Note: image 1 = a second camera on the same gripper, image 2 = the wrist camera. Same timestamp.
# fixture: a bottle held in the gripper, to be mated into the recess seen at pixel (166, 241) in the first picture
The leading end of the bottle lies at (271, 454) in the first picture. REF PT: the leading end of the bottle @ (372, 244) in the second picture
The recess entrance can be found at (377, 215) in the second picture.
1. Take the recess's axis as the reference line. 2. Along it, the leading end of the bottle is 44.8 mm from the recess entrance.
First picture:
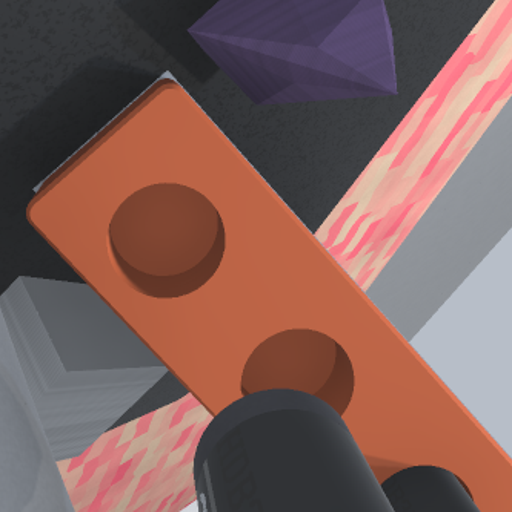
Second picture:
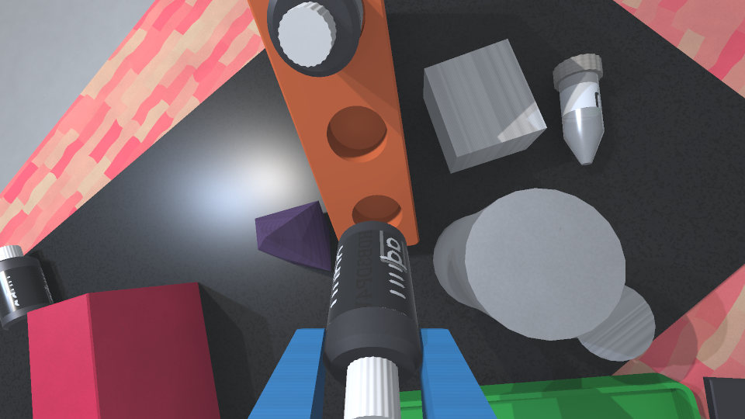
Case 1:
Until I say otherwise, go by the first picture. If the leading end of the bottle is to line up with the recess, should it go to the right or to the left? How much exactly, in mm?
9.2 mm left

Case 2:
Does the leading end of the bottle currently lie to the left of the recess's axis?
No

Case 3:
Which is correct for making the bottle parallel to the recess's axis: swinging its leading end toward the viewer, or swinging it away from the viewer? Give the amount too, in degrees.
3.0° away
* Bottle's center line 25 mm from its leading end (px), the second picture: (372, 300)
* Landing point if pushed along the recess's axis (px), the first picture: (228, 321)

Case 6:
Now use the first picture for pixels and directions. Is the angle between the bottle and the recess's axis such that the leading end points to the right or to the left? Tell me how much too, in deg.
1.2° left

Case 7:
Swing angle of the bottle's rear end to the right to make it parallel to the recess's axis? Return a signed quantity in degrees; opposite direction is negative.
-1.2
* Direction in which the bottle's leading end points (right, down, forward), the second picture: [0.00, -0.58, 0.82]
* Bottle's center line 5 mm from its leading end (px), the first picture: (279, 479)
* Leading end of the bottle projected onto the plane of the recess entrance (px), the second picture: (372, 177)

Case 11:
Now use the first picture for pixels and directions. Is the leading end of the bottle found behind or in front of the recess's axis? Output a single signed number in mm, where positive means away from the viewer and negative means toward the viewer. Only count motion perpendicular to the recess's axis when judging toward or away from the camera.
21.7

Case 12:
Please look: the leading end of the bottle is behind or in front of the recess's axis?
Behind
